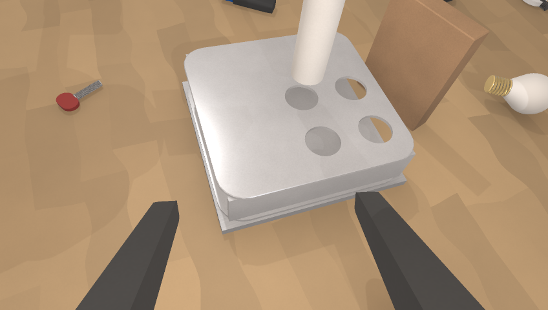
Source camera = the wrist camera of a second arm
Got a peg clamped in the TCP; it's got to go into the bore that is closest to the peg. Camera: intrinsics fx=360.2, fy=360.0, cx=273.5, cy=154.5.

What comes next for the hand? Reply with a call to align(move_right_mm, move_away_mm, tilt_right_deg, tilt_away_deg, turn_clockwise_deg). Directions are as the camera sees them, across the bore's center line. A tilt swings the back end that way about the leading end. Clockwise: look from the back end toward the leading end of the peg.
align(0.0, 0.0, 0, 0, 0)
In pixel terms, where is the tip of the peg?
[307, 73]
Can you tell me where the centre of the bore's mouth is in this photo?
[301, 97]
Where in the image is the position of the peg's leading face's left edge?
[291, 69]
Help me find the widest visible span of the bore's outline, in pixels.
34 px
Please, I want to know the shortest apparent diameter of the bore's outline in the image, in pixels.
25 px
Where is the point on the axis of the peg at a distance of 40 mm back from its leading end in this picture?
[321, 12]
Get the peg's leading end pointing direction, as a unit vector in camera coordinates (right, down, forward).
[-0.10, 0.55, 0.83]
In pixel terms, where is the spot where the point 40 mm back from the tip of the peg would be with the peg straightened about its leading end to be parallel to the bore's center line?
[321, 12]
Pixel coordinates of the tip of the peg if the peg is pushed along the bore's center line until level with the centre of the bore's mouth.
[301, 97]
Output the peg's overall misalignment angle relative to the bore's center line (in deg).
0.0 degrees
